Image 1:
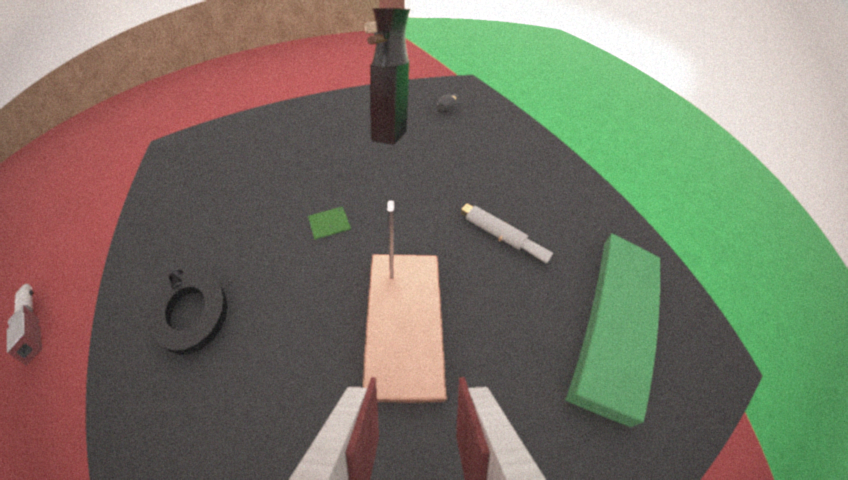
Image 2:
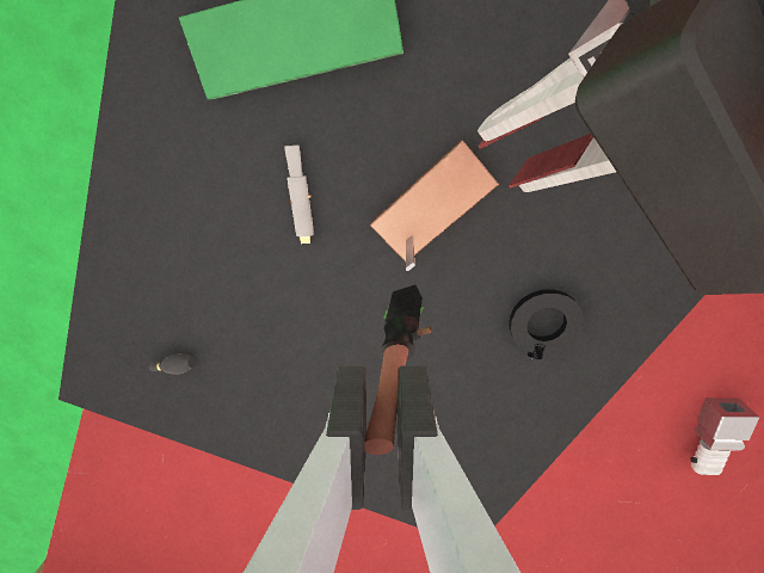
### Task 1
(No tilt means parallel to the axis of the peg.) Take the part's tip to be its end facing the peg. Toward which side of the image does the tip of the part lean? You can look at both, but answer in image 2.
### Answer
Right

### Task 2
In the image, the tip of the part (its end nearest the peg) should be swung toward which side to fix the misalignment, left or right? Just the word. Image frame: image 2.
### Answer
left

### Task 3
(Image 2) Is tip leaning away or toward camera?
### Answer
toward

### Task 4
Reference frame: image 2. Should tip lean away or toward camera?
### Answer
away

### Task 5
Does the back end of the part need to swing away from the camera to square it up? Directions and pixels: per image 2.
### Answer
No

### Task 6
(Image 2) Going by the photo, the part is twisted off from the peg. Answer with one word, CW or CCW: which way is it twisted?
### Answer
CW

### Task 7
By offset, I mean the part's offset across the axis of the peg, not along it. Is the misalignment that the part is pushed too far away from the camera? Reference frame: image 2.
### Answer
Yes

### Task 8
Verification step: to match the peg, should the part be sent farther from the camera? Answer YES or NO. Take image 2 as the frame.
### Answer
NO

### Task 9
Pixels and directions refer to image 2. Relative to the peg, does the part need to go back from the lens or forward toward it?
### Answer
Forward toward the lens, 1.9 mm.

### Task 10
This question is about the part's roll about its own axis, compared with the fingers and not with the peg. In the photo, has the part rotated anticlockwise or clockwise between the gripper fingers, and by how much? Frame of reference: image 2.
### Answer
It has rotated 25° anticlockwise between the fingers.

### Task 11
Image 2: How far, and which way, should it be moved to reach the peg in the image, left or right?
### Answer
1.4 mm right

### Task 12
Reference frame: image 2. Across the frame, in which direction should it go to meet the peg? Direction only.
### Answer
right

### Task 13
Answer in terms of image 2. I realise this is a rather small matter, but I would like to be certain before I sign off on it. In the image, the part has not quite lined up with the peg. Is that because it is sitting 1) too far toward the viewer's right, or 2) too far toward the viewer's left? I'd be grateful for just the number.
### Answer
2
